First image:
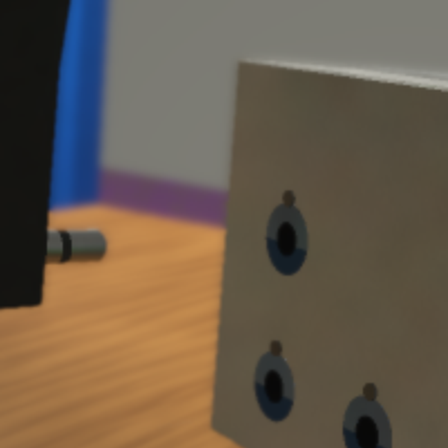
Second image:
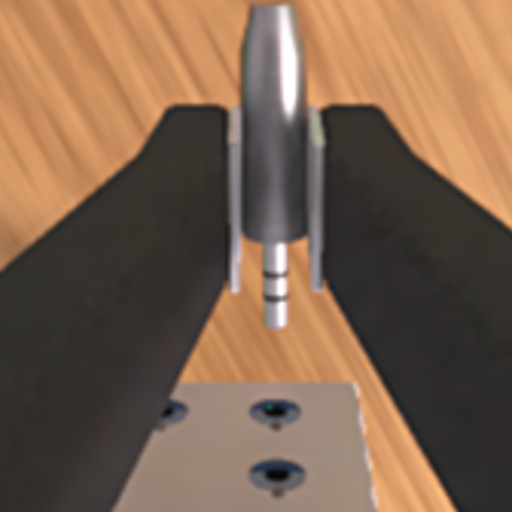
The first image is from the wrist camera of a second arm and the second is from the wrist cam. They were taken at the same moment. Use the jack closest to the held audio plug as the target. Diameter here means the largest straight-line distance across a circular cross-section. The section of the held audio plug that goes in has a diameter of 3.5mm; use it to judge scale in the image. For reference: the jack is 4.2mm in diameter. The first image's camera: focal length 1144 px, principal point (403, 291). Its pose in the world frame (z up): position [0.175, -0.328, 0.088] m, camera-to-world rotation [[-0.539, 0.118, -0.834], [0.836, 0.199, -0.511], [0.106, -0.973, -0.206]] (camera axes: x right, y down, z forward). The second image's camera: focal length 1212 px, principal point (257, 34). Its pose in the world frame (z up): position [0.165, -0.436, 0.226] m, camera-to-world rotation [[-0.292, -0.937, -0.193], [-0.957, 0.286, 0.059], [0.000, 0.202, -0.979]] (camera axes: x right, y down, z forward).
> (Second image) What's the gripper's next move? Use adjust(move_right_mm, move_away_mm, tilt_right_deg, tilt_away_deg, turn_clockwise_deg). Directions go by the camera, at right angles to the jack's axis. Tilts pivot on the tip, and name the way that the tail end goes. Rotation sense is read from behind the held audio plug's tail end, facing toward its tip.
adjust(0.3, 0.0, 0, 0, 0)
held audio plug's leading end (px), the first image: (102, 245)
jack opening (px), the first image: (286, 239)
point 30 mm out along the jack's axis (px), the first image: (43, 247)
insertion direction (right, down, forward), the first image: [0.76, -0.06, 0.65]
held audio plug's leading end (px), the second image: (275, 325)
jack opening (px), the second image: (277, 475)
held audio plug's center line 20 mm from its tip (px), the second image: (274, 191)
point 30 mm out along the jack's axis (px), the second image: (277, 283)
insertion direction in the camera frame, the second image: [0.00, 0.98, 0.20]
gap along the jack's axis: 23.7 mm
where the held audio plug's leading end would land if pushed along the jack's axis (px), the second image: (275, 475)
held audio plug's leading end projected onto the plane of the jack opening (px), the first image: (288, 239)

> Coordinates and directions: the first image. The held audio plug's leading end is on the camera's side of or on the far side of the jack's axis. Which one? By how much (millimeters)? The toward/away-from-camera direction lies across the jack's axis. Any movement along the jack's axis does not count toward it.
0.3 mm to the camera's side
